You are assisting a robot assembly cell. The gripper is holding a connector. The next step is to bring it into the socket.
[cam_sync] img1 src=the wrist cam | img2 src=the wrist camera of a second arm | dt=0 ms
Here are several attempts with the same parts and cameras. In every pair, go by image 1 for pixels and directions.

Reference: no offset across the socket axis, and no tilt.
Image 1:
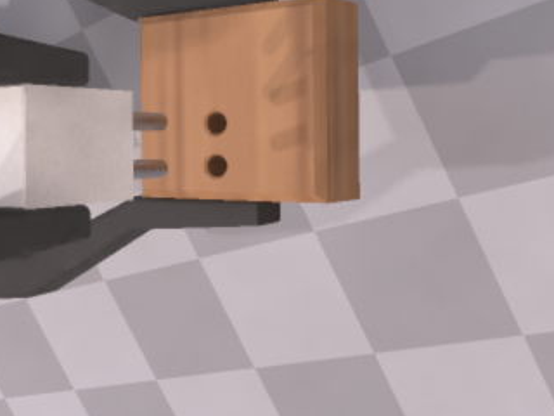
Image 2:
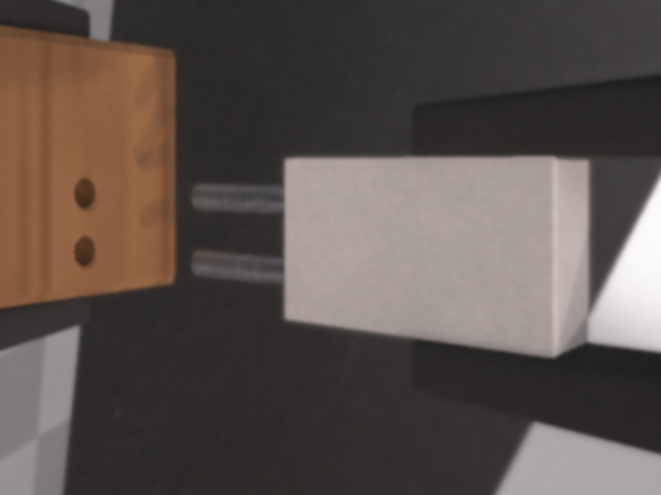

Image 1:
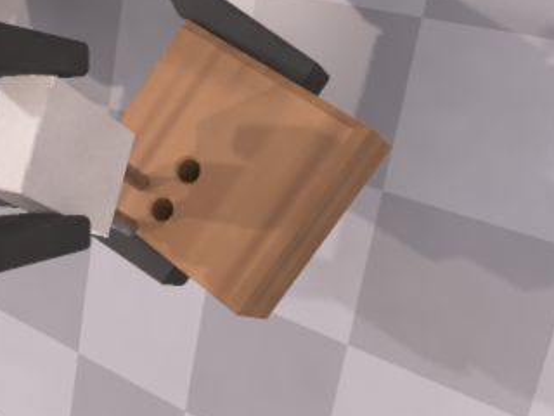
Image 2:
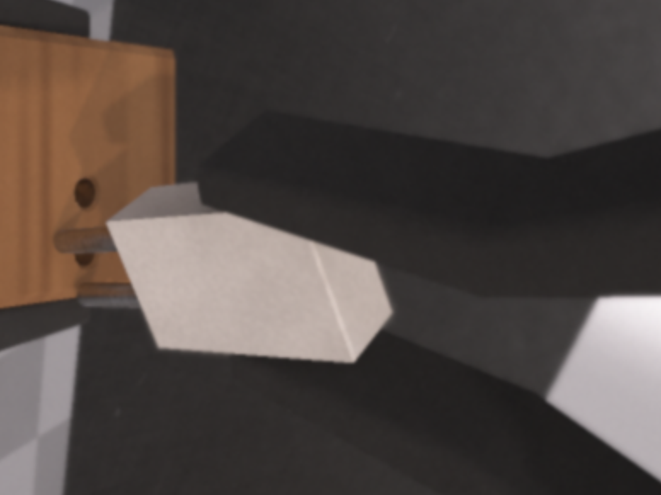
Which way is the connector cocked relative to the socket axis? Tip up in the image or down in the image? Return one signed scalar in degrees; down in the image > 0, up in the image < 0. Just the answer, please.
+6
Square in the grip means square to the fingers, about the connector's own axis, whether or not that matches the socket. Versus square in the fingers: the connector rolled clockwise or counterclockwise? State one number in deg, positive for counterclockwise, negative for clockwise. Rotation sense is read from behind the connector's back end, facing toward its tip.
-8
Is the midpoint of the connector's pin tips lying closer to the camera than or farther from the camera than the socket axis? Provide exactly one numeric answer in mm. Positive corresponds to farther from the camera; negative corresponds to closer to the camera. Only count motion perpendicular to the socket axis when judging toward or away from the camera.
+5
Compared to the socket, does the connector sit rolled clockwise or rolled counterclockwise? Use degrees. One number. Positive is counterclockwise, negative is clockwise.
+25
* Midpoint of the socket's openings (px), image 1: (174, 189)

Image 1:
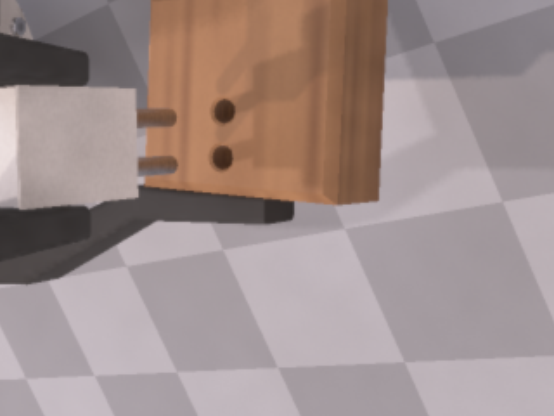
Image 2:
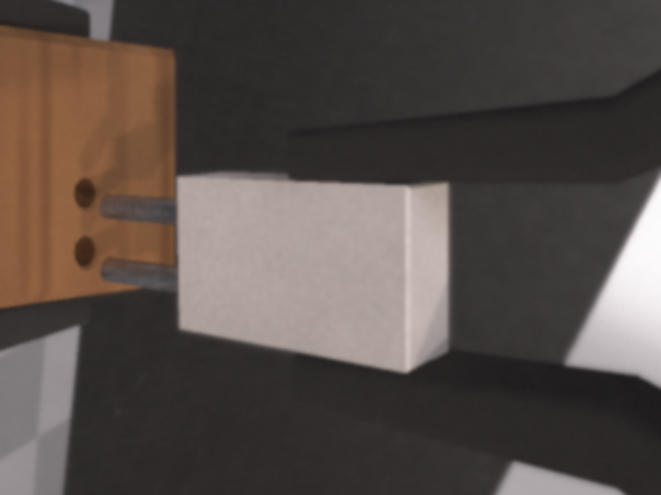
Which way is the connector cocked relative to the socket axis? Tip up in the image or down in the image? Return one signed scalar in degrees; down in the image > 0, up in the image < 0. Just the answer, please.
-1
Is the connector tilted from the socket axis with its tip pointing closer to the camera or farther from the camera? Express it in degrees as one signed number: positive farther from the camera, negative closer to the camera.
+1
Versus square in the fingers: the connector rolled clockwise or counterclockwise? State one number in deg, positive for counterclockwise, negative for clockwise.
0
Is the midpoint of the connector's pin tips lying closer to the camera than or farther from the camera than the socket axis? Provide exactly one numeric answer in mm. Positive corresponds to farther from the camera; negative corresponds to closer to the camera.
+5
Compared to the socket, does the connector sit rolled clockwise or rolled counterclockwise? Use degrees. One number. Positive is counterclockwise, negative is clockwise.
+3
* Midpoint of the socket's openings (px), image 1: (221, 134)

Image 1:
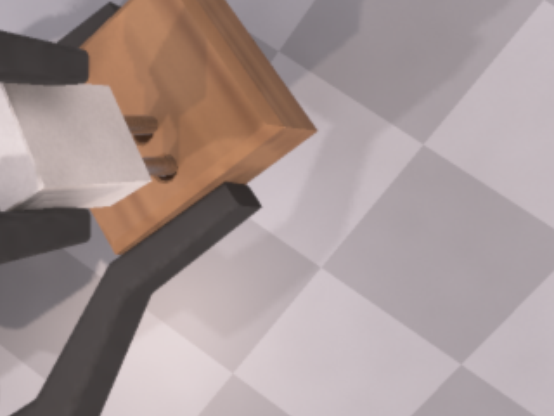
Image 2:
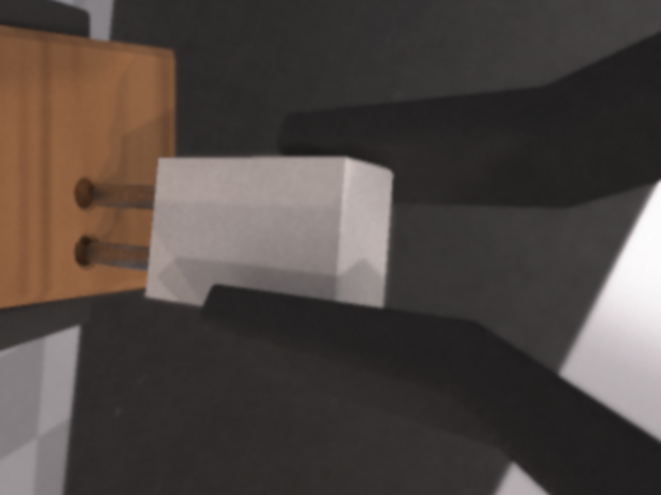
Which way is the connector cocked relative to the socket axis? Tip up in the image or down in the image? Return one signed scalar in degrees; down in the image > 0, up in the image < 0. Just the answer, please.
-2
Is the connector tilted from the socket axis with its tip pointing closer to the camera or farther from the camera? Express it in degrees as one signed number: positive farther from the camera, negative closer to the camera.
-3
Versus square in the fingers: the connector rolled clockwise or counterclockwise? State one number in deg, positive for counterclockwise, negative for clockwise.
+28
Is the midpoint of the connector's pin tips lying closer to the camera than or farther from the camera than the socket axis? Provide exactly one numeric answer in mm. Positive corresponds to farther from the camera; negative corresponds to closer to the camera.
-2
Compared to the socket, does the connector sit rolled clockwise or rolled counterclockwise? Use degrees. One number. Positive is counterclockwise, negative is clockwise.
-8
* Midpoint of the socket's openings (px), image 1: (152, 149)
